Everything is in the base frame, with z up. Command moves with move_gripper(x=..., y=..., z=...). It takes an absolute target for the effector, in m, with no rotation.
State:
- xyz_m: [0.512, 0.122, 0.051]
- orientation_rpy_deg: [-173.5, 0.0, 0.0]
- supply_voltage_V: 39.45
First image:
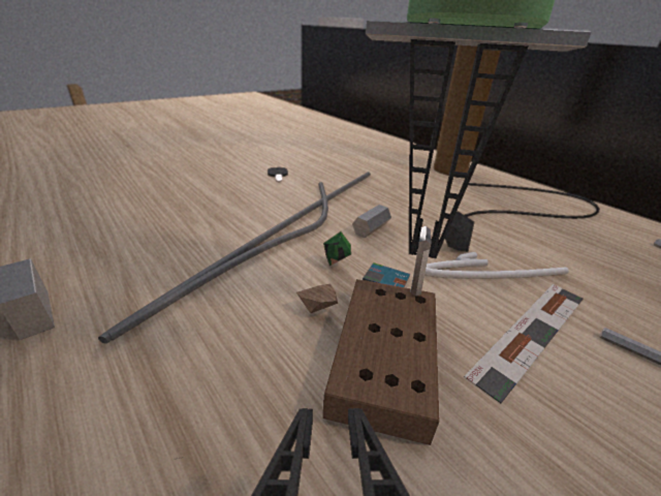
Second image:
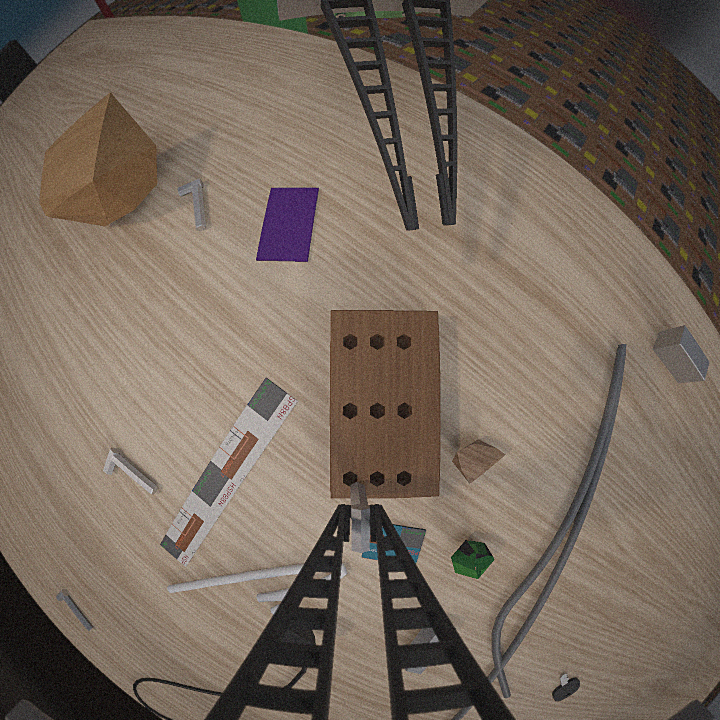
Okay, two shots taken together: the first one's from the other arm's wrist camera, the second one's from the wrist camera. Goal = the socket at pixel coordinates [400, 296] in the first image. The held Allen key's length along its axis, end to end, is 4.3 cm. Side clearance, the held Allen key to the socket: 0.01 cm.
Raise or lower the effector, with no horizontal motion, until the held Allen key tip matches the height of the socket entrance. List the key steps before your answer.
Now at [0.512, 0.122, 0.051]
Move by [0.000, 0.000, -0.001]
x: 0.512 + 0.000 = 0.512
y: 0.122 + 0.000 = 0.122
z: 0.051 - 0.001 = 0.050
Answer: move_gripper(x=0.512, y=0.122, z=0.050)
